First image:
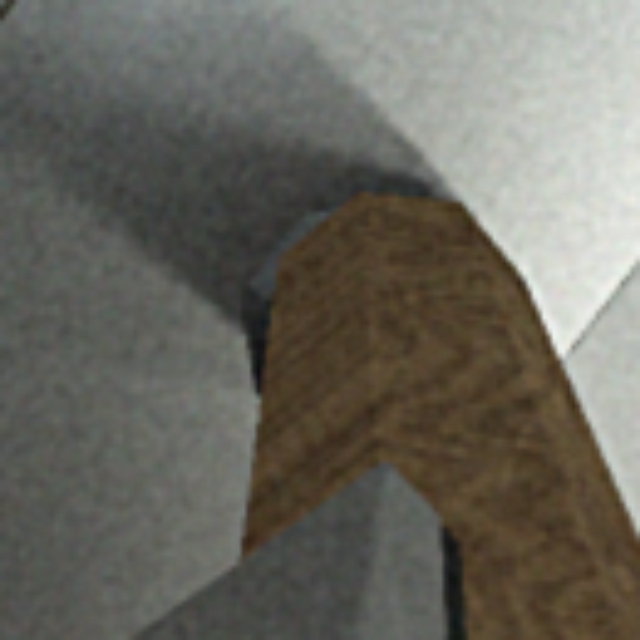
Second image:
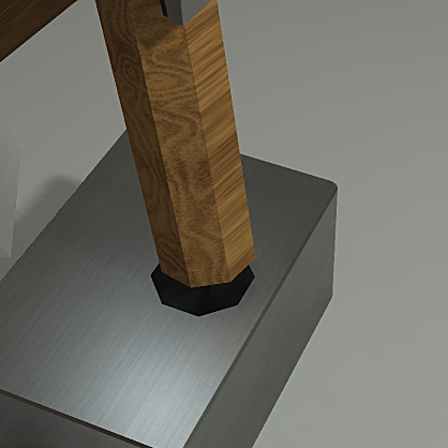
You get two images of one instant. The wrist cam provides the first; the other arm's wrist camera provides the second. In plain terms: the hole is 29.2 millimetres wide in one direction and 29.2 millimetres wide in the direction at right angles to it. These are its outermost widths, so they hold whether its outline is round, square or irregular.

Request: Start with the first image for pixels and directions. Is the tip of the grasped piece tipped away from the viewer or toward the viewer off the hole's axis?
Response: away
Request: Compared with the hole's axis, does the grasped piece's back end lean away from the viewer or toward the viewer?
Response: toward
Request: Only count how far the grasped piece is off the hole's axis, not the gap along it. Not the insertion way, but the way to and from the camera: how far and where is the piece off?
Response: 2 mm too close to the camera
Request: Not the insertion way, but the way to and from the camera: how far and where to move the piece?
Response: 2 mm farther from the camera
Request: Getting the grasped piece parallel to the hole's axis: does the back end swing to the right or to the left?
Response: right
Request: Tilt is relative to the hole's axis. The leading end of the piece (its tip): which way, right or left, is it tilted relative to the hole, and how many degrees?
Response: Right, 3°
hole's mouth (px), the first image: [370, 323]
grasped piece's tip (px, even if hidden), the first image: [396, 312]
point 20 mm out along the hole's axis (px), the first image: [388, 389]
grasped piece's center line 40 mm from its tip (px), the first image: [415, 443]
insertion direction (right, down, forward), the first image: [-0.19, -0.20, 0.96]
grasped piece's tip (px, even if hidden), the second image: [207, 253]
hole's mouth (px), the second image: [202, 276]
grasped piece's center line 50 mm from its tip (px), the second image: [182, 122]
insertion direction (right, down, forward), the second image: [-0.02, 0.67, 0.74]
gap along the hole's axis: 6 mm
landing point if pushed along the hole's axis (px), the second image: [208, 266]
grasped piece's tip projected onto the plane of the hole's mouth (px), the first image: [391, 296]
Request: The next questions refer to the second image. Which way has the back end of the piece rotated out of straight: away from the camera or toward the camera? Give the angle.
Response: Away from the camera, 3°
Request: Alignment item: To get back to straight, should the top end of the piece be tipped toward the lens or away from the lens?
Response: The top end should be tipped 3° toward the lens.
